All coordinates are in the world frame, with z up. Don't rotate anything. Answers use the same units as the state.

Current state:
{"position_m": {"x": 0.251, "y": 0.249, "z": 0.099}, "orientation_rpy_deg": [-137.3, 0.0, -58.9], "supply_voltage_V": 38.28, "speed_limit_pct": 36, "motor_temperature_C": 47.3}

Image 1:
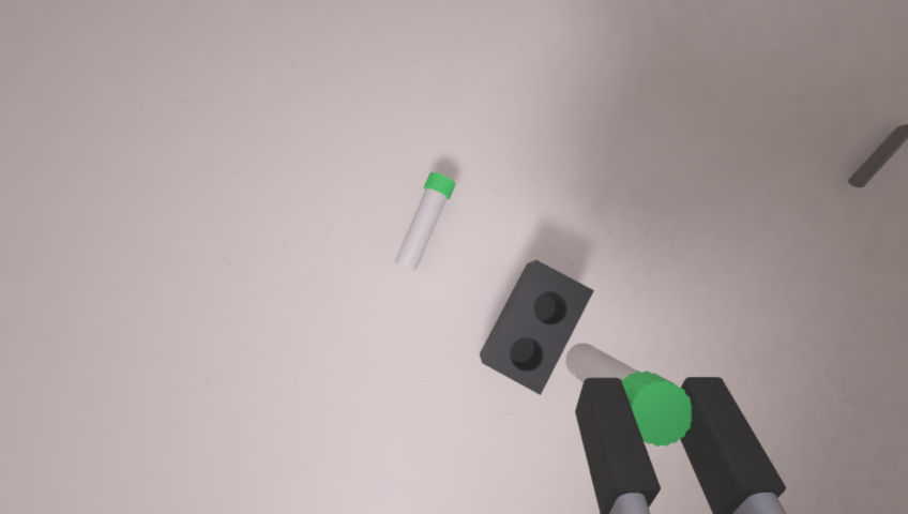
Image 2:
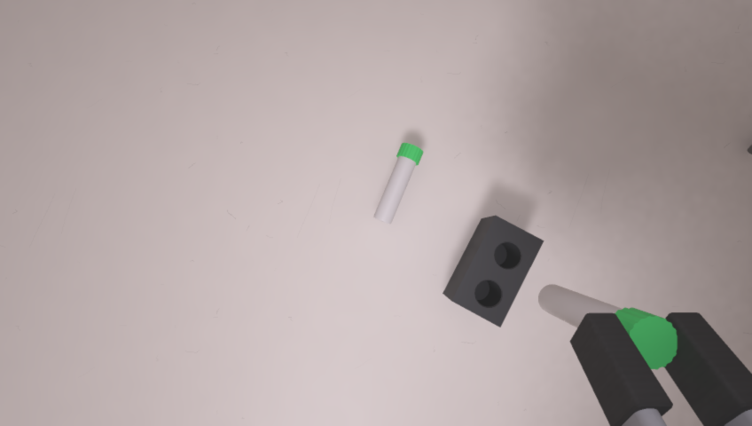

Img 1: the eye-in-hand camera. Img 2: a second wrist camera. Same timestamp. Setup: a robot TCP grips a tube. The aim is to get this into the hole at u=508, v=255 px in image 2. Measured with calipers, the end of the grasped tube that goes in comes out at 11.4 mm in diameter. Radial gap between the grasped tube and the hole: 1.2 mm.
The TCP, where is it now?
{"x": 0.251, "y": 0.249, "z": 0.099}
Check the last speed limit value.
36%
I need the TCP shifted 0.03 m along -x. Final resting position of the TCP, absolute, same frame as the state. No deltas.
{"x": 0.221, "y": 0.249, "z": 0.099}
